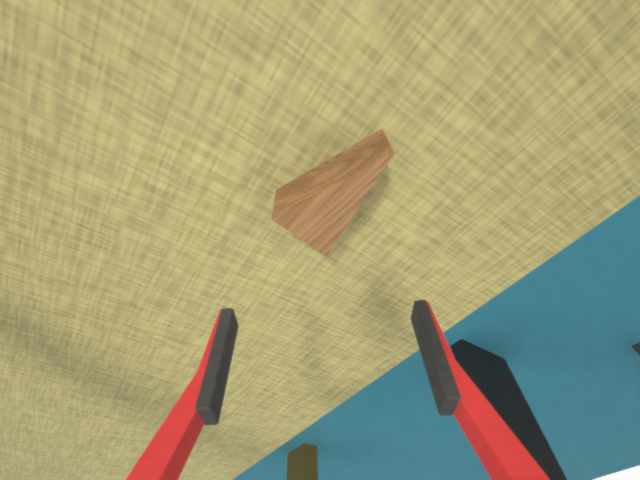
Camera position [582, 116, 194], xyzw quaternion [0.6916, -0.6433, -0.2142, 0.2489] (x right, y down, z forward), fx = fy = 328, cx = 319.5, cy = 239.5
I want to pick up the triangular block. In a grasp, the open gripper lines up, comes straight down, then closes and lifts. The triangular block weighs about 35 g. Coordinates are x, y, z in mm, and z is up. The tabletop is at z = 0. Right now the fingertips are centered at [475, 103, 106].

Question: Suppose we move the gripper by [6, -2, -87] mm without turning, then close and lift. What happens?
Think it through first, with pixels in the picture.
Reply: Open fingertips: [263, 196] and [382, 191]
Their height above the table: 18 mm
Way in: clear.
The fingers overlap it by 17 mm from their tips.
Width at the pads: 41 mm
Once gripped, the pads press on it about 15° from head-on.
Weight: about 35 g
Center of mass: [326, 197], 7 mm horizontally from the middle of where it's gripped
The pads can hold that.
Answer: It's held firmly, and lifts cleanly.

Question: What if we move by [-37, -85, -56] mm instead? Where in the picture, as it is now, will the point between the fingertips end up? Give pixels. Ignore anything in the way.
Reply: [448, 284]

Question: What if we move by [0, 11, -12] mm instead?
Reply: [298, 290]

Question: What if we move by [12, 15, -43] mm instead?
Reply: [291, 226]

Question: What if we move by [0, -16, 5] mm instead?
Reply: [363, 325]

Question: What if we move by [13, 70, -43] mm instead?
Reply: [176, 219]

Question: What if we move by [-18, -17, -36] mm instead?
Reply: [350, 282]

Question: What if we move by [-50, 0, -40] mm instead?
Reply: [314, 314]

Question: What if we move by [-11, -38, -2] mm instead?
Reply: [407, 327]
